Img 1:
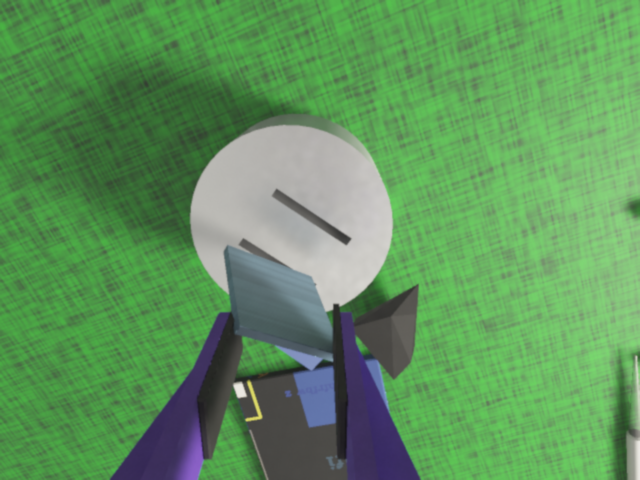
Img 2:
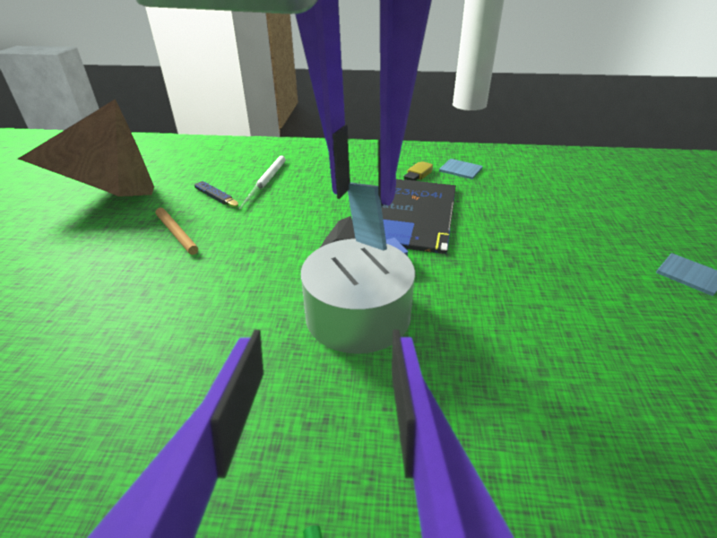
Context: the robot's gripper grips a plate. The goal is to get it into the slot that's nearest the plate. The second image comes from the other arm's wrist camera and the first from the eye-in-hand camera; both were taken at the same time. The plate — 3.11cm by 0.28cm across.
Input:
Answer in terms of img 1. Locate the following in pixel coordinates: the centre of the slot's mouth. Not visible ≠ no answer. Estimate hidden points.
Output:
[278, 264]

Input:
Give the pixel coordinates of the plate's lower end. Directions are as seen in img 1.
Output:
[269, 264]

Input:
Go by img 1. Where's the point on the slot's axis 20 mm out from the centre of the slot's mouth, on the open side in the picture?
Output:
[271, 290]

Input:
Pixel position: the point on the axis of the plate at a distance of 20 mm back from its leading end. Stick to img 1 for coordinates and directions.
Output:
[280, 303]

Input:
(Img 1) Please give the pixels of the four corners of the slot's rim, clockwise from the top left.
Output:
[243, 237], [316, 284], [311, 291], [238, 244]

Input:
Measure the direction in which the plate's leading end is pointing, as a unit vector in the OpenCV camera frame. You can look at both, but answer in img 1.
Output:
[-0.24, -0.52, 0.82]

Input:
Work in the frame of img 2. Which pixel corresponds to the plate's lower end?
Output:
[371, 245]

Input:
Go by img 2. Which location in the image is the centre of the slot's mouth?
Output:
[374, 260]

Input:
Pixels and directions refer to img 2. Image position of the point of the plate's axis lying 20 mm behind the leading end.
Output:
[366, 213]

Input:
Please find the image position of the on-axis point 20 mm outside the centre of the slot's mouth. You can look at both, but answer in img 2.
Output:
[375, 234]

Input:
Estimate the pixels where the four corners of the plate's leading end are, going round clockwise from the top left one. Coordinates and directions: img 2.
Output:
[356, 241], [359, 240], [387, 249], [383, 251]

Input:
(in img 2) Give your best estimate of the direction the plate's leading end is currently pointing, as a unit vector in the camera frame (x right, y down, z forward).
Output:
[0.16, 0.92, 0.35]

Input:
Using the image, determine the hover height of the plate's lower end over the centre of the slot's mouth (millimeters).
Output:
17 mm

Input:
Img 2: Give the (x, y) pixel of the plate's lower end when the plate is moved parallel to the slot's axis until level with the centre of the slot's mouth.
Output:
[370, 267]

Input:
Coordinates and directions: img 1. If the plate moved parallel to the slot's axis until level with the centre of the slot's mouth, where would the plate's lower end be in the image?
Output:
[275, 245]

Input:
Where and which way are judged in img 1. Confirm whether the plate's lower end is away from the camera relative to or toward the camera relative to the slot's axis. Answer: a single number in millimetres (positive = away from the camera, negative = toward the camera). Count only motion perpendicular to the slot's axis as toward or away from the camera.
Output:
-7

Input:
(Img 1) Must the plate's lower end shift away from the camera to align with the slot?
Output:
yes

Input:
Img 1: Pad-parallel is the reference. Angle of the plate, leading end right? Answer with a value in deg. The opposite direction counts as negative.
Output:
-14.1

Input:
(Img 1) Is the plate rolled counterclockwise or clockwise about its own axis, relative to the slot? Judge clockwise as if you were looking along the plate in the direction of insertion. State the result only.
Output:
counterclockwise

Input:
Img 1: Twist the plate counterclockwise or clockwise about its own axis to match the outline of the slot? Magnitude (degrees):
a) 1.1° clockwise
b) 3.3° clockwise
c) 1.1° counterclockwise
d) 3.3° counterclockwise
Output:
b

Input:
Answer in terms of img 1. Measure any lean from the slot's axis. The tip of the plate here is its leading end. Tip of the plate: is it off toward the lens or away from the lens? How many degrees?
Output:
Toward the lens, 6.5°

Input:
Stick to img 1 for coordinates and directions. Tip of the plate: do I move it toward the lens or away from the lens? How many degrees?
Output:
Away from the lens, 6.5°

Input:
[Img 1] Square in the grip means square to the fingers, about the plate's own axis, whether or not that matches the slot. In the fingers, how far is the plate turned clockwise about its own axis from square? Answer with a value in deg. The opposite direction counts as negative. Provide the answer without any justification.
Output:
32.6

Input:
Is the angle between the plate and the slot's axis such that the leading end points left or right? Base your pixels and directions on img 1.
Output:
left
